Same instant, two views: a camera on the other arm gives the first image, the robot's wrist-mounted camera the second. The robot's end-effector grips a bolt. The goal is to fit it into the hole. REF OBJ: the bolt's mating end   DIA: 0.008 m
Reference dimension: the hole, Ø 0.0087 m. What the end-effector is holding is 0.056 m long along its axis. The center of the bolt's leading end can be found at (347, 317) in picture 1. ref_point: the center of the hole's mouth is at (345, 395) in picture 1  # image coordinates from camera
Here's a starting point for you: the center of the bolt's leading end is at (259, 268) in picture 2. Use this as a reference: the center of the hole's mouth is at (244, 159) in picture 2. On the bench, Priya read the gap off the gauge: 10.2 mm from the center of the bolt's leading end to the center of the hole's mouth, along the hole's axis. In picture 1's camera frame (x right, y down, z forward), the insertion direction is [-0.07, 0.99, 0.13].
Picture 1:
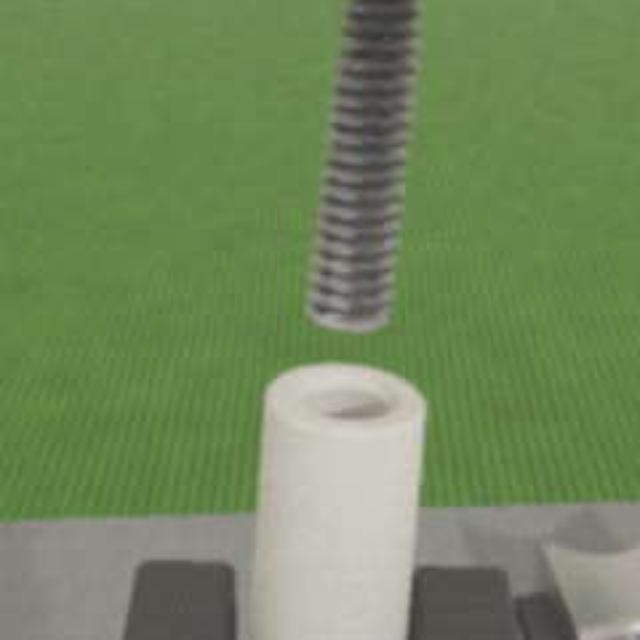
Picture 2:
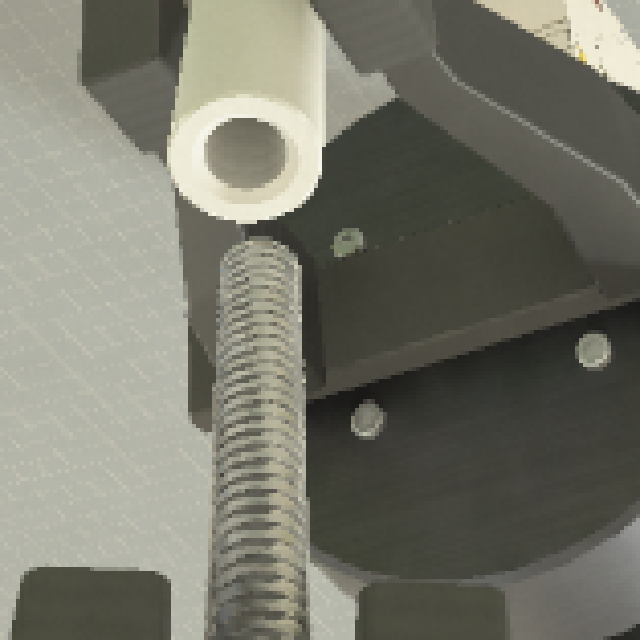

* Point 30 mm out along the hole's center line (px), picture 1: (368, 97)
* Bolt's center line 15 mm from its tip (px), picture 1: (365, 159)
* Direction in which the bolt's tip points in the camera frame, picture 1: [-0.11, 0.98, 0.13]
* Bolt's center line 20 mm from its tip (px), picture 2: (258, 413)
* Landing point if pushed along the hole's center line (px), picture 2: (263, 206)
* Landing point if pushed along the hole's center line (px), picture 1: (339, 421)
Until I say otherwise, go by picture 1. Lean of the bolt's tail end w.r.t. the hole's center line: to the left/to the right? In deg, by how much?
Right, 2°
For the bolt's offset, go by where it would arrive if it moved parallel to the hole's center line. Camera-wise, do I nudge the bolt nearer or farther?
farther
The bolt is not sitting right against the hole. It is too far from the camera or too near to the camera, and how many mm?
Too near to the camera, by 6 mm.
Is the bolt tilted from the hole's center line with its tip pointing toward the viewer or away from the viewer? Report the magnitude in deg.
0°
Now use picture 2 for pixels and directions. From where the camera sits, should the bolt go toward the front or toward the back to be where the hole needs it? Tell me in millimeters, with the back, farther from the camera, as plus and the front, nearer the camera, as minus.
-6 mm
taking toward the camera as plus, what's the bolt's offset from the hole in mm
-6 mm
